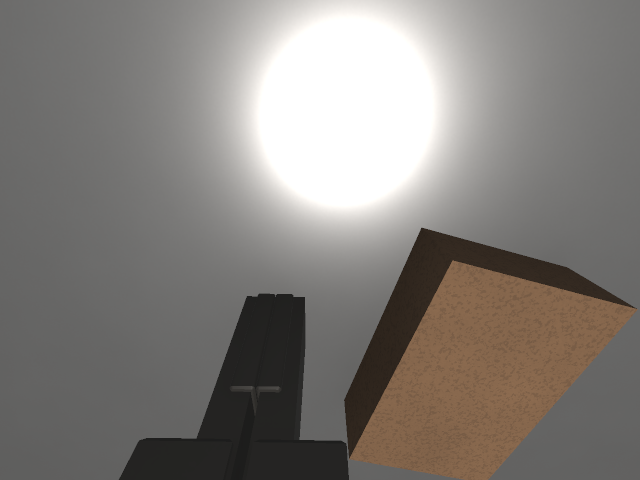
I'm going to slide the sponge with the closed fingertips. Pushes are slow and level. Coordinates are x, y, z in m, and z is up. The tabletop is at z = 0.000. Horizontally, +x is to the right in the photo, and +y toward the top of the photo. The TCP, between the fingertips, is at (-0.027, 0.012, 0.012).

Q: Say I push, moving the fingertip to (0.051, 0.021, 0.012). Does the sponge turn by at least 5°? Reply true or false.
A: true

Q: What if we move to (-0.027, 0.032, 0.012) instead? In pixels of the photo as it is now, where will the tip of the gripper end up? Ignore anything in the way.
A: (274, 273)

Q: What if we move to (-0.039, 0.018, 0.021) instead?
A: (236, 324)

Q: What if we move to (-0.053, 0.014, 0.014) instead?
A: (206, 320)
